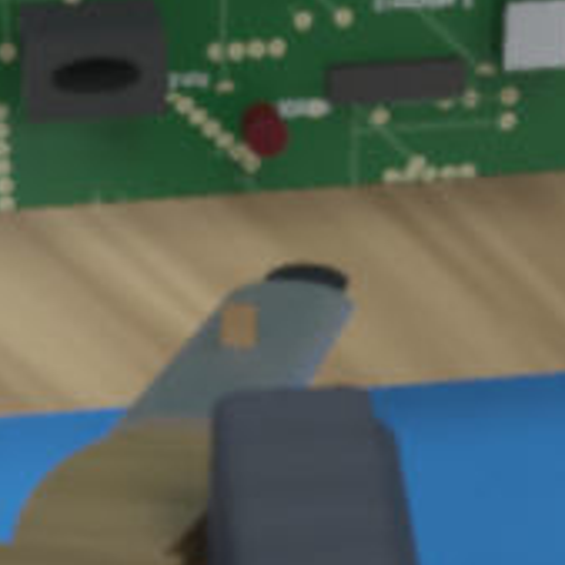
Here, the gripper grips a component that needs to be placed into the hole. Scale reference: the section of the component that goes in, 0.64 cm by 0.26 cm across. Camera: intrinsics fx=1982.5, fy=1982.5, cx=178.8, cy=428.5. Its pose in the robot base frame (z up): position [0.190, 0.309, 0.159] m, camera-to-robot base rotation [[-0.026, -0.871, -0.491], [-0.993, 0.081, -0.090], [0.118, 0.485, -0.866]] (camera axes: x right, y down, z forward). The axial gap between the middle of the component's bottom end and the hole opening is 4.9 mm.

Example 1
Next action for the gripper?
Tilt the component's back end 16.9° right and 16.3° away from the camera, pivoting on its tip. Shift the component 10.0 mm left and 18.6 mm towards the camera. Then guide it straight in.
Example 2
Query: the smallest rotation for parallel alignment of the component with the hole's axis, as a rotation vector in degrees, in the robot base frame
[21, -10, 0]
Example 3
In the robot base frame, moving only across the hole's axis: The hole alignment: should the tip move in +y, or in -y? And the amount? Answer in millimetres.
14.8 mm +y
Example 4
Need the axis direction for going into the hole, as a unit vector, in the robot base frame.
[0.00, 0.00, -1.00]
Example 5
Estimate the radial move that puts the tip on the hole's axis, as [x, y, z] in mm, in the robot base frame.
[15.0, 14.8, 0.0]
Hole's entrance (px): (96, 77)
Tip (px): (308, 278)
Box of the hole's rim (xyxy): [51, 58, 141, 96]
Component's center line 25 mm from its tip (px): (233, 378)
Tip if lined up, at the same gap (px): (102, 100)
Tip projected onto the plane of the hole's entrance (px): (297, 252)
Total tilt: 23.3°
